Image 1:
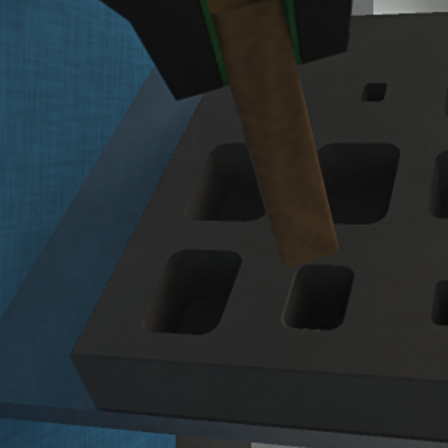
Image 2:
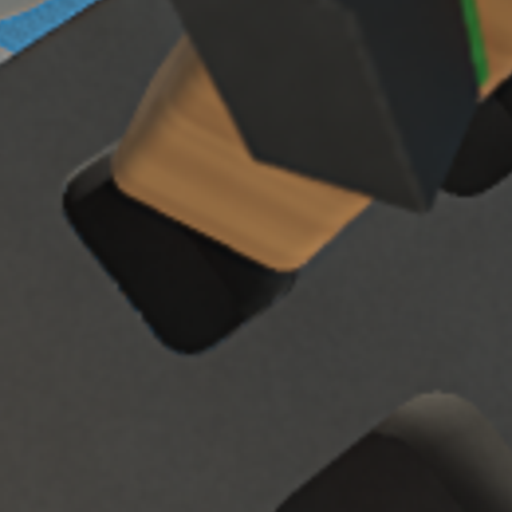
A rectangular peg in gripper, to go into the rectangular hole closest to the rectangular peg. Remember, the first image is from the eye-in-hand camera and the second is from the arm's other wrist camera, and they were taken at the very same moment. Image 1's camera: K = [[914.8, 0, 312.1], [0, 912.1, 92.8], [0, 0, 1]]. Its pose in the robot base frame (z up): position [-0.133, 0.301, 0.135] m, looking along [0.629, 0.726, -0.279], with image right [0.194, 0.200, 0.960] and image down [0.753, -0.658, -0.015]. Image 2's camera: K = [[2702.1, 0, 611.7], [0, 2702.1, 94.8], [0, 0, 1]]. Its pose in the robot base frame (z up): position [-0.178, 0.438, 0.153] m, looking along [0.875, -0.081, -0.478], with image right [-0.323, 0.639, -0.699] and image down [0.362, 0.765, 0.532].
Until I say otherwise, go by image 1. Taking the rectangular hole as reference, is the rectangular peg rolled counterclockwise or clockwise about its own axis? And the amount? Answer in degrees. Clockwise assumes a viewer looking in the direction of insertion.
counterclockwise, 27°

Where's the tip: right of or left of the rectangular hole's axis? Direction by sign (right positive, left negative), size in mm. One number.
0

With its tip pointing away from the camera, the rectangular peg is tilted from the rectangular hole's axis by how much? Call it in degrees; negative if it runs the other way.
0
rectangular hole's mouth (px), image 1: [318, 296]
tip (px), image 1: [302, 234]
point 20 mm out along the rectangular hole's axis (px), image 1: [300, 225]
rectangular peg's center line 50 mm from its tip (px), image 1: [244, 12]
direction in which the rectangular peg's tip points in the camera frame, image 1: [0.18, 0.80, 0.57]
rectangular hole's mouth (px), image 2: [180, 233]
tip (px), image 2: [233, 163]
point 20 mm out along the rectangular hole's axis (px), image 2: [246, 159]
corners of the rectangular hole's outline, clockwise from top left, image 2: [48, 192], [177, 103], [308, 273], [183, 367]
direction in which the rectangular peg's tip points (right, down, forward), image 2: [-0.37, 0.30, 0.88]
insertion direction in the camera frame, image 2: [-0.37, 0.30, 0.88]
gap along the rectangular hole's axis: 18 mm
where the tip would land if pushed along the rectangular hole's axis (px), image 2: [174, 230]
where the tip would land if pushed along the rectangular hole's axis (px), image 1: [319, 297]
